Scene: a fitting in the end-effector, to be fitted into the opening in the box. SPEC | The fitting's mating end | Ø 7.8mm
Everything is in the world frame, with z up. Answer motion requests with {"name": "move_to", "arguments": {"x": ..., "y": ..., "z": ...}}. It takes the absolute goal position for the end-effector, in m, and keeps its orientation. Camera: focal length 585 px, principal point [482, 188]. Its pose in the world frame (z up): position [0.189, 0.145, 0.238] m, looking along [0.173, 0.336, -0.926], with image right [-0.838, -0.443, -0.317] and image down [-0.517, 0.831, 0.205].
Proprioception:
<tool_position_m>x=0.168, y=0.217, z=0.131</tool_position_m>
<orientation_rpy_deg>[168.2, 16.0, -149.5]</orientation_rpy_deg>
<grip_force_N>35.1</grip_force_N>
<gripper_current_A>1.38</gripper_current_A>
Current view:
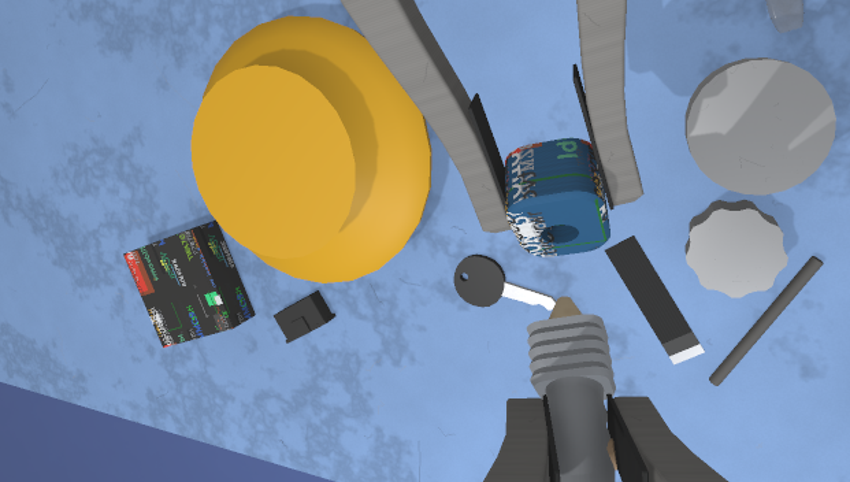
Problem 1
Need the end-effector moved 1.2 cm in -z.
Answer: {"name": "move_to", "arguments": {"x": 0.168, "y": 0.217, "z": 0.119}}

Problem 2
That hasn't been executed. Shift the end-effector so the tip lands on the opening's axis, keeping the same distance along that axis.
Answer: {"name": "move_to", "arguments": {"x": 0.169, "y": 0.214, "z": 0.134}}
